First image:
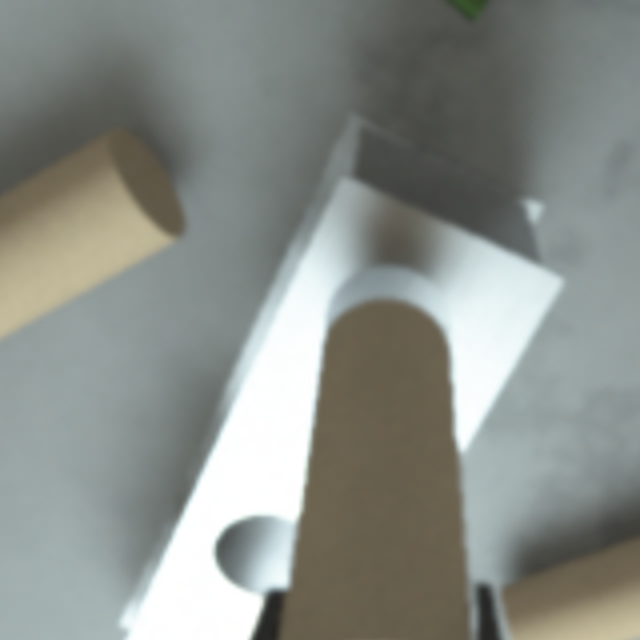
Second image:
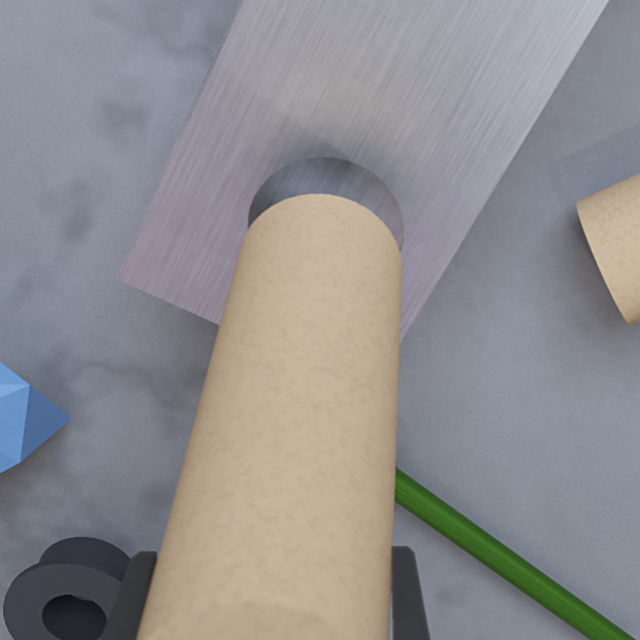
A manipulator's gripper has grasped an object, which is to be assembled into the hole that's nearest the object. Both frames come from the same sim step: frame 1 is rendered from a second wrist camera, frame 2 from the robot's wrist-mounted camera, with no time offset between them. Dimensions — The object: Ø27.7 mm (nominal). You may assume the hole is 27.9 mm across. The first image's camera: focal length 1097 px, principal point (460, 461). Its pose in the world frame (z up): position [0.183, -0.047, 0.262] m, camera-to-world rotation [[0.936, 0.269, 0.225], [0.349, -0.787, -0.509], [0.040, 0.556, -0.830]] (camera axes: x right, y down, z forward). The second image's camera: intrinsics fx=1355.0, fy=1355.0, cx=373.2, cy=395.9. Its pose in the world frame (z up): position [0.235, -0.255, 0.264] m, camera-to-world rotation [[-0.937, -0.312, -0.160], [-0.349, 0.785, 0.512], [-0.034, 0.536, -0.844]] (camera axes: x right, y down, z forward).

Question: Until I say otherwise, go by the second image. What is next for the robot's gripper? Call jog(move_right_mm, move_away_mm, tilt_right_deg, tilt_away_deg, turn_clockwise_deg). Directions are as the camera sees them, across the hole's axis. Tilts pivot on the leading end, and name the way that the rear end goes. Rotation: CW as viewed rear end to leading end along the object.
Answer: jog(-0.1, 0.0, 0, 0, 0)

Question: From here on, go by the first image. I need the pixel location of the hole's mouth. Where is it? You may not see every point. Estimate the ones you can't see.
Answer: (387, 325)

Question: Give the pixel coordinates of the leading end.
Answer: (386, 358)

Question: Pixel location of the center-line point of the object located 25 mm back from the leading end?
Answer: (384, 421)

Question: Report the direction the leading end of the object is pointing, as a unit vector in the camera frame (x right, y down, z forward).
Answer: [-0.04, -0.56, 0.83]

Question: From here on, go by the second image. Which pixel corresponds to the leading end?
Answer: (320, 269)

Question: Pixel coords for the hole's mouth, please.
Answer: (325, 230)

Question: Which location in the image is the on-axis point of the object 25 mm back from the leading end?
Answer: (309, 344)

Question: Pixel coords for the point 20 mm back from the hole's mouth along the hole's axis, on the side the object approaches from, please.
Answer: (317, 283)

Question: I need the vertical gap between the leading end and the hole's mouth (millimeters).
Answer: 15.2 mm

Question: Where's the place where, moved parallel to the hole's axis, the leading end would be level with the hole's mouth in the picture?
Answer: (325, 230)

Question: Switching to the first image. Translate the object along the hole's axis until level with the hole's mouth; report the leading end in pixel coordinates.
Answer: (387, 325)

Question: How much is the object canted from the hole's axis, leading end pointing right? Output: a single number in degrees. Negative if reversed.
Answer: 0

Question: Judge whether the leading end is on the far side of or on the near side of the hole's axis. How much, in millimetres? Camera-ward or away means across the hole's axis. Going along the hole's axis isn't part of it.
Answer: 0.0 mm
